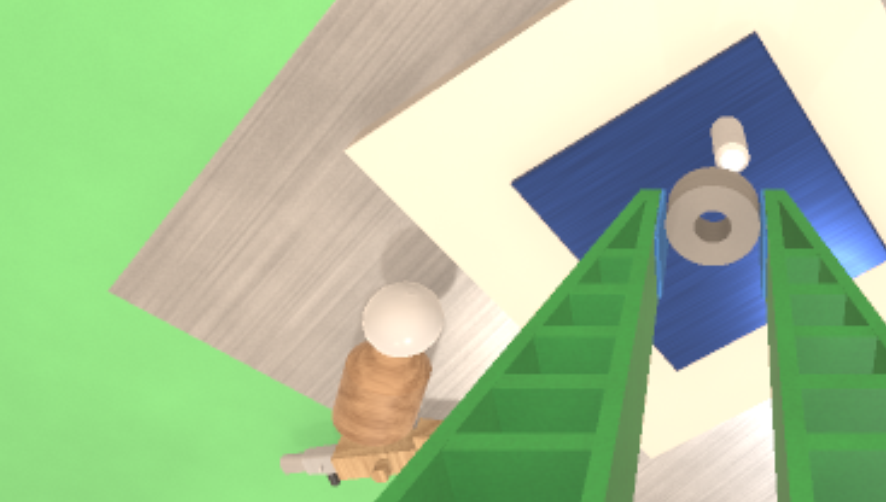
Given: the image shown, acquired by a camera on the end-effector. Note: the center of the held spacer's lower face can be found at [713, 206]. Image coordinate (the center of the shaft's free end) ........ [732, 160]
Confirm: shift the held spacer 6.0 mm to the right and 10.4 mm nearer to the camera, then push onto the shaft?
No. Tilt the held spacer's back end 5 deg to the right, pivoting on its leading end. Then make that move, and slide it straight on.
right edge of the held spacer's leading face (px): [758, 201]
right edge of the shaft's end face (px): [744, 158]
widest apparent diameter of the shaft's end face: 25 px
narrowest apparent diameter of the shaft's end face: 22 px
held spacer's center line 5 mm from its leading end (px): [713, 217]
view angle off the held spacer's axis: 31 deg
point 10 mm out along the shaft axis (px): [736, 181]
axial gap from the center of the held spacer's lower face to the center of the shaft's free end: 1.3 mm
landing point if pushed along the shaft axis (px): [713, 203]
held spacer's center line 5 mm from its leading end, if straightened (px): [714, 217]
